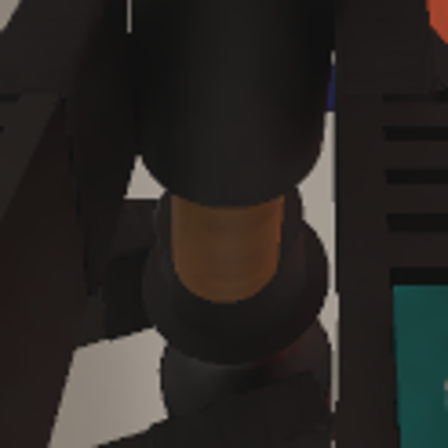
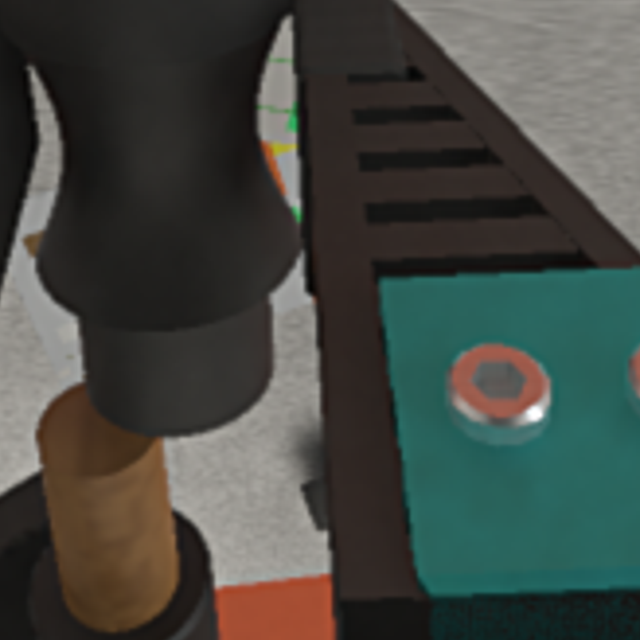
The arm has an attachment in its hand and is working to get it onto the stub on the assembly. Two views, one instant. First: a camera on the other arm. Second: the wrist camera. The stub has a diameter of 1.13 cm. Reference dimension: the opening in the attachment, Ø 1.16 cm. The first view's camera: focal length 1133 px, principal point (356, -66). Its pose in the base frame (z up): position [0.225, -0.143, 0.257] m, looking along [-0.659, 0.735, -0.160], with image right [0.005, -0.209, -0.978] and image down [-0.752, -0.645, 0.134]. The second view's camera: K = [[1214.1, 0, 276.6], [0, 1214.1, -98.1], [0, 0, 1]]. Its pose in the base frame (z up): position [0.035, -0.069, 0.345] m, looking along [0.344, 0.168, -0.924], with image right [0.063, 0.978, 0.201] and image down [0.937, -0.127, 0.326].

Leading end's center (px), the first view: (229, 213)
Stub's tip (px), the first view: (226, 256)
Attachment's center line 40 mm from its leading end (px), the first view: (247, 374)
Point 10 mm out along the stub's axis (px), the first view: (224, 305)
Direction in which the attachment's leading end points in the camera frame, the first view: [0.01, -0.74, -0.67]
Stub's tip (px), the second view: (98, 425)
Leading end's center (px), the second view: (180, 369)
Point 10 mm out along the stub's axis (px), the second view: (86, 343)
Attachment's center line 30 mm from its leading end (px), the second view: (156, 78)
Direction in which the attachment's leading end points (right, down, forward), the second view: [0.04, 0.94, 0.34]
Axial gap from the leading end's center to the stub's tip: 3.4 mm
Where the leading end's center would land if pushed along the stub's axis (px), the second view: (183, 396)
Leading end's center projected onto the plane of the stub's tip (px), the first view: (229, 195)
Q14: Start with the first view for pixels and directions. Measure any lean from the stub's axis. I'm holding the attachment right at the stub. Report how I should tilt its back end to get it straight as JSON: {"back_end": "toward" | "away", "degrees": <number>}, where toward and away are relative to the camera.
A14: {"back_end": "toward", "degrees": 2}
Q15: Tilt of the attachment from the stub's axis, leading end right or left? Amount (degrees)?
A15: Left, 5 degrees
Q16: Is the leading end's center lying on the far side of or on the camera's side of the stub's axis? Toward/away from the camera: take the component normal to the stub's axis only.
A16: Far side
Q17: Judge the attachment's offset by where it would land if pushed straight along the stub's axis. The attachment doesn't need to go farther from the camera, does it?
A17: No, it doesn't.
